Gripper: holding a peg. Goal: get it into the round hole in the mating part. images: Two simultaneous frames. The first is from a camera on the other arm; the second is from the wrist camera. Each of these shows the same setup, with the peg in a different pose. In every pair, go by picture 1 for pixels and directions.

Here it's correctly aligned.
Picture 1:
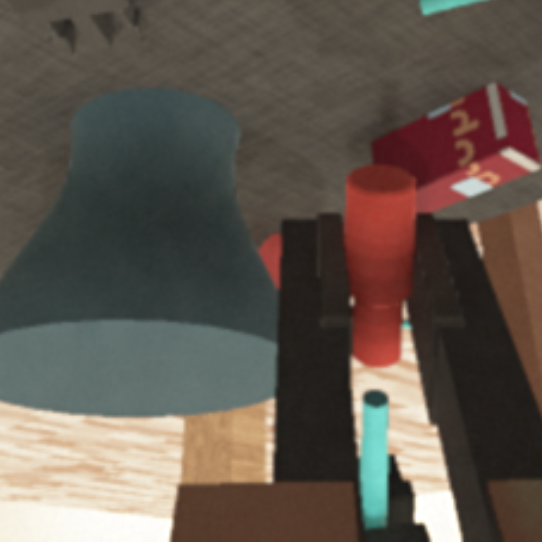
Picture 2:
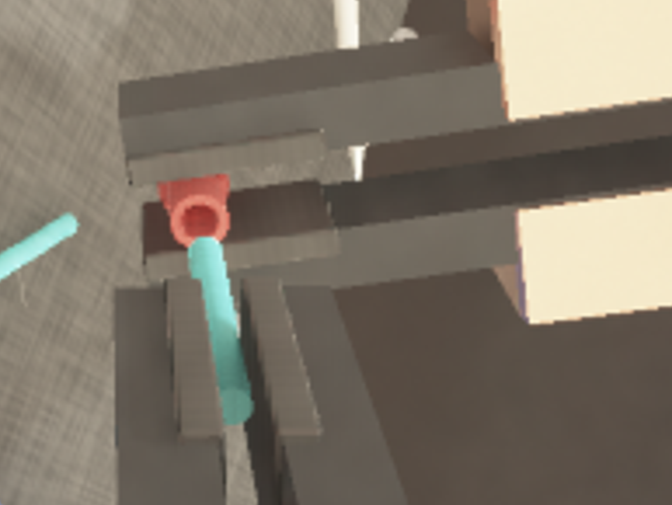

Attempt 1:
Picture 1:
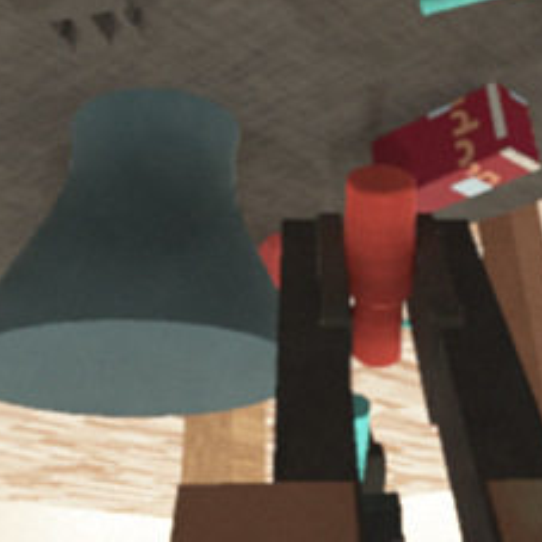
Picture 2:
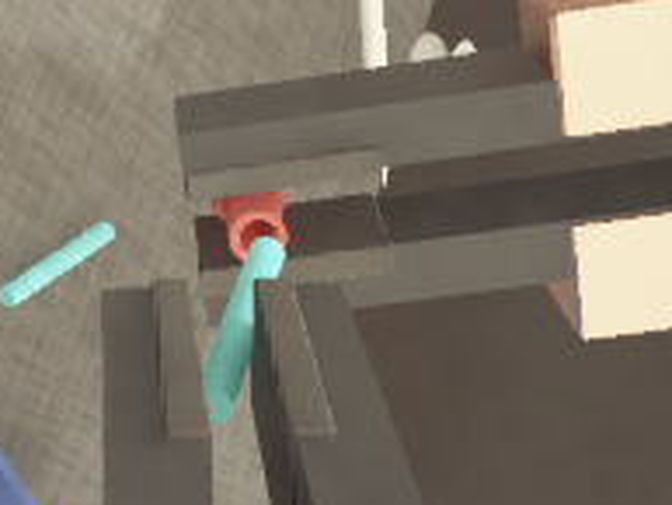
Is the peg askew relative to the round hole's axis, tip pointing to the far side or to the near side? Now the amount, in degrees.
16.8 degrees to the near side
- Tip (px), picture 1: [357, 405]
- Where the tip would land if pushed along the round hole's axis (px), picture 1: [358, 352]
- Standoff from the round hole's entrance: 0.0110 m

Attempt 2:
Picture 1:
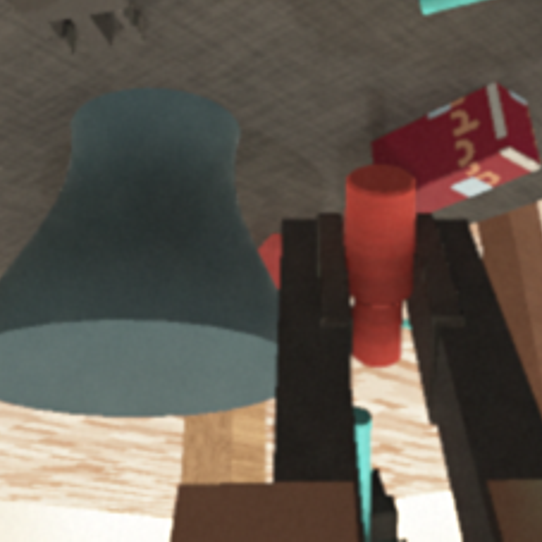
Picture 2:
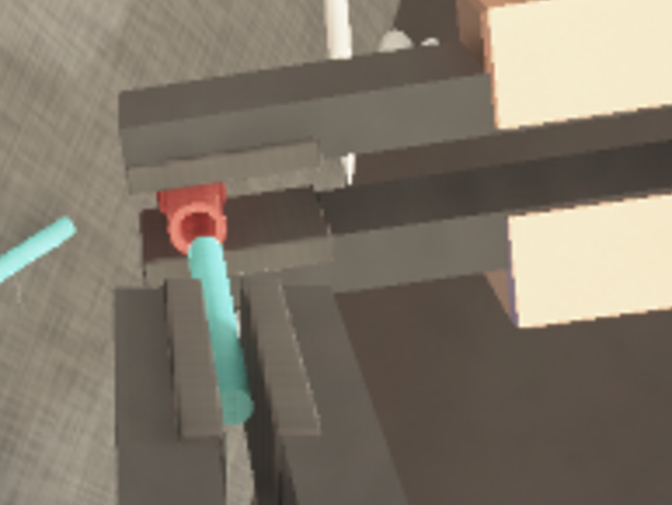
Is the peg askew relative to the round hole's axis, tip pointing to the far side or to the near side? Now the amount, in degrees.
0.5 degrees to the near side
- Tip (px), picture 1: [358, 416]
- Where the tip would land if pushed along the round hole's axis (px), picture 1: [359, 353]
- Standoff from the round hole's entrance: 0.0131 m
